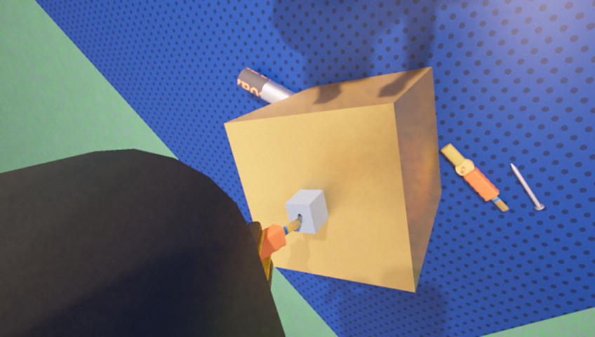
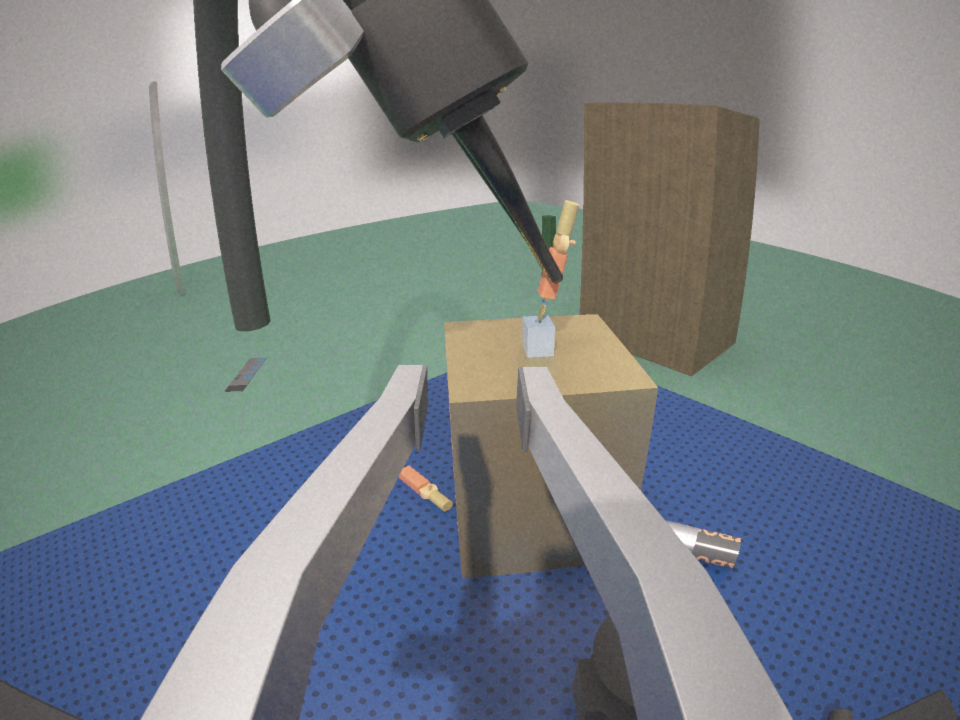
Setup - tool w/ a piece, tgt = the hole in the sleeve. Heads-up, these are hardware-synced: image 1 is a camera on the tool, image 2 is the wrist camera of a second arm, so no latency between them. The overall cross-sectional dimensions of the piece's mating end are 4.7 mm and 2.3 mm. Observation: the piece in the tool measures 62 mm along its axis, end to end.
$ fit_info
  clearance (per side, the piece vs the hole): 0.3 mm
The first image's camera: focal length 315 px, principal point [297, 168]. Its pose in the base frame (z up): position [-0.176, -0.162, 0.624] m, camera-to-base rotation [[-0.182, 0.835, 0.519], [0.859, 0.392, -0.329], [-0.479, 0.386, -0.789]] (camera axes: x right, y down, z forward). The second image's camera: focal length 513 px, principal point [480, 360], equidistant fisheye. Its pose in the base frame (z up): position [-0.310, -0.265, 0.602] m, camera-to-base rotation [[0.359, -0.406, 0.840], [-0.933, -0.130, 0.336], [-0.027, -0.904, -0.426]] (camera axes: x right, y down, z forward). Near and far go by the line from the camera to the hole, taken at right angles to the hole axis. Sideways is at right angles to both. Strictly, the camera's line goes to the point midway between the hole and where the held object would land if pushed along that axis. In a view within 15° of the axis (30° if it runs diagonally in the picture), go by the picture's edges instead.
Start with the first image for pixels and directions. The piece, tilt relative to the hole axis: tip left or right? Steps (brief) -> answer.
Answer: Tip at [299, 222]
20 mm back along its center line: [269, 240]
If it were straight, that would be at [277, 245]
The difference has a component of 9.4 px left
At about 2.22 px/mm, that's 9.4 / 2.22 = 4.2 mm
Its rear end leans asin(4.2 / 20) = 12° that way, so its tip points right
Final answer: Right
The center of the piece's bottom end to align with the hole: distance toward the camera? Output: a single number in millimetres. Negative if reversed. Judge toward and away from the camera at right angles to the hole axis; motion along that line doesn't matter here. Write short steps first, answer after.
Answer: The first image: tip at [299, 222], hole at [300, 218]
The second image: tip at [539, 319], hole at [538, 321]
Let g be the gap along the axis, d the offset away from the first image's camera, and s the offset to the right in the first image
s ≈ 0.7 mm
In the first image it looks 1.7 mm out along the axis: 0.69 g + 0.72 d = 1.7
In the second image it looks 1.1 mm out along the axis: 0.93 g + 0.29 d + 0.21 s = 1.1
Solving: g = 0.4 mm, d = 2.0 mm
Final answer: 2.0
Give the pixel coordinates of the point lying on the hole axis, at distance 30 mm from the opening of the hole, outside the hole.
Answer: [266, 255]
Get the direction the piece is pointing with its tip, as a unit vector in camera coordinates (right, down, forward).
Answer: [0.68, -0.31, 0.67]
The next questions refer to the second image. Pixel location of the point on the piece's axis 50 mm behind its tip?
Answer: [565, 226]
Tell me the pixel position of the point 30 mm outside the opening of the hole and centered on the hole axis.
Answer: [539, 264]
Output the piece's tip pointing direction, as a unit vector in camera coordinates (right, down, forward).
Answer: [-0.21, 0.86, 0.47]
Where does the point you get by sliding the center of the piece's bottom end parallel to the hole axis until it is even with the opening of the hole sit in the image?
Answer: [539, 320]
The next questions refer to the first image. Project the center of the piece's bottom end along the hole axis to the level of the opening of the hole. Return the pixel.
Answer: [299, 221]
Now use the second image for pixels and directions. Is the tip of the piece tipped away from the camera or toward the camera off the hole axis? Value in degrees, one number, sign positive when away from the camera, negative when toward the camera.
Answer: 2
